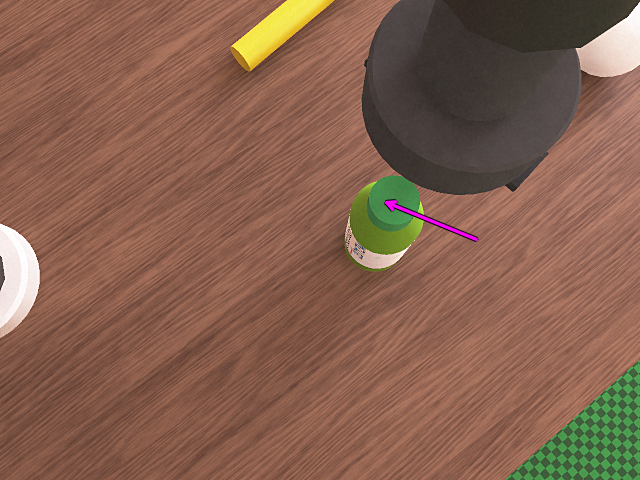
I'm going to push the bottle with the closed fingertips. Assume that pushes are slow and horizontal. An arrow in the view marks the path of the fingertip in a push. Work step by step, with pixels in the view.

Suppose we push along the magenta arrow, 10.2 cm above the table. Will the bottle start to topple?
Center of mass: (381, 226)
Path: (476, 239) to (386, 202)
The push is 10.2 cm up, and the edge of the base is 2.2 cm past the center of mass.
Tipping takes table friction over about 0.2, and most tables have more.
Answer: Yes.
